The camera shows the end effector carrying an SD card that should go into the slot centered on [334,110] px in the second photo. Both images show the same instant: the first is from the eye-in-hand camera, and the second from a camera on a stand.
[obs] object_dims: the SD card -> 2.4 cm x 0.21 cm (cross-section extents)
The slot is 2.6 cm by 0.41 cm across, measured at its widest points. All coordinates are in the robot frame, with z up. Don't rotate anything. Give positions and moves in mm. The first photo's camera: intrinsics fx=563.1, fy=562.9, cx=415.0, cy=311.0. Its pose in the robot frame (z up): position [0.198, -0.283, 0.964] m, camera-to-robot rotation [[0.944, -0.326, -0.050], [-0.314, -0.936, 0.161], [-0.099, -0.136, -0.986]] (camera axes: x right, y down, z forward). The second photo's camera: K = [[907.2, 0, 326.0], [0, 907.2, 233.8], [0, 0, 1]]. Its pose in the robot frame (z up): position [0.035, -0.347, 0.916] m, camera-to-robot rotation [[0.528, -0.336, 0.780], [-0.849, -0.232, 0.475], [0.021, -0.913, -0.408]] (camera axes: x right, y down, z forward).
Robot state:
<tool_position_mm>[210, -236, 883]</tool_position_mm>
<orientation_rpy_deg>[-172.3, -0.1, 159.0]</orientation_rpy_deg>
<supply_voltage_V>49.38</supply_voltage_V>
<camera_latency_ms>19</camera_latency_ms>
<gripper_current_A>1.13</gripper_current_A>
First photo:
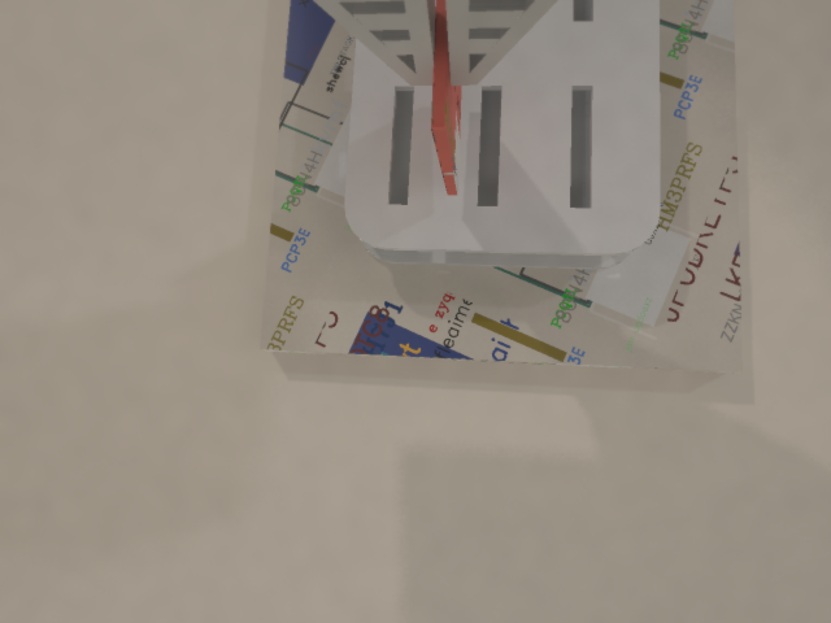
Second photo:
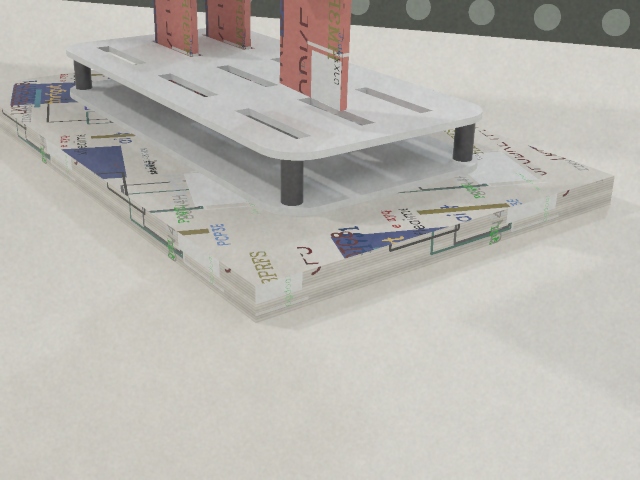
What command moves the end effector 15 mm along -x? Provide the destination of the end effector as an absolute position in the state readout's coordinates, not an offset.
[195, -236, 883]
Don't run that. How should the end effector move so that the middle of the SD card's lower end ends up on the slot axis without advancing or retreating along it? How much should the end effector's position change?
[7, -2, 0]
